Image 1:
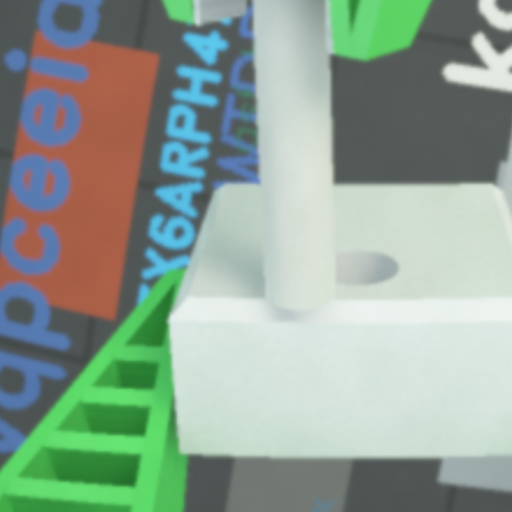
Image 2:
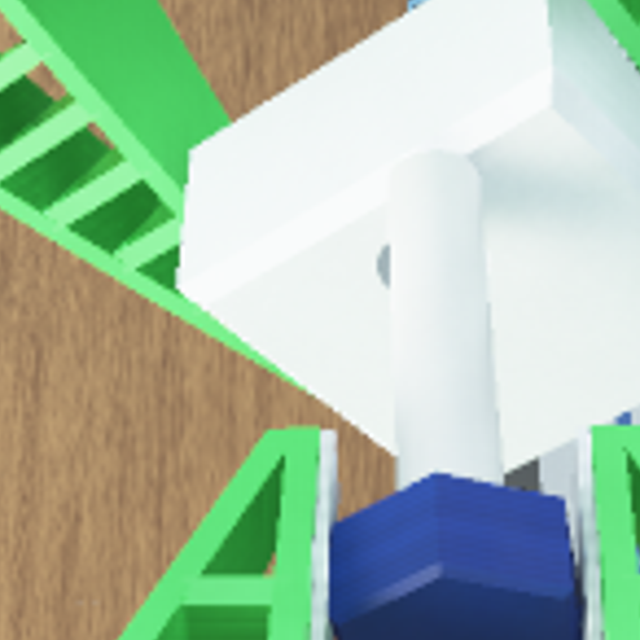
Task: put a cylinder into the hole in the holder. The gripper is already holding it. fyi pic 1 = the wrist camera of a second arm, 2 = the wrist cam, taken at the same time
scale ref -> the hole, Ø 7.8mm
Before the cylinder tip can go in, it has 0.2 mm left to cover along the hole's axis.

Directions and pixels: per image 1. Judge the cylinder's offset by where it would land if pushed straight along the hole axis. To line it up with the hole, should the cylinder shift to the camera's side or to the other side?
the other side
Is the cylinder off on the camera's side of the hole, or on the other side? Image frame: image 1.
the camera's side
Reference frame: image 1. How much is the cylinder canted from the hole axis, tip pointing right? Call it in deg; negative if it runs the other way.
1
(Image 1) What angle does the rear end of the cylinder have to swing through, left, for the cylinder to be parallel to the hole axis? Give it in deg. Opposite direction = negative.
-1
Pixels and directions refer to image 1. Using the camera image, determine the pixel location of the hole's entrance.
(357,267)
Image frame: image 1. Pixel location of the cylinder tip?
(300,294)
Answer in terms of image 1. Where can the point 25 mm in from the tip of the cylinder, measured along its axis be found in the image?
(291,15)
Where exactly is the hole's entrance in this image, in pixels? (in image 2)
(433,265)
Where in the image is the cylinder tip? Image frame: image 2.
(433,183)
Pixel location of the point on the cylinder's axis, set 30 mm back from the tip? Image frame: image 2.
(454,553)
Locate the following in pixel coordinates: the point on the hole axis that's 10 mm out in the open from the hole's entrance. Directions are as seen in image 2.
(436,374)
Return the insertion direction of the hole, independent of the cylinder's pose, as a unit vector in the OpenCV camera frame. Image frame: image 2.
[0.00, -0.57, 0.82]
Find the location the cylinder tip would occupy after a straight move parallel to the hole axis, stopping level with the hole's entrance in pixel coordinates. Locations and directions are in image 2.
(433,181)
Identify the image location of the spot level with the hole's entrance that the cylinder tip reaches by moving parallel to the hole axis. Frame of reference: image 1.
(300,296)
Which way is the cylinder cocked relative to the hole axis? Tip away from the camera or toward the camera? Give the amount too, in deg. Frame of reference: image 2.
0°
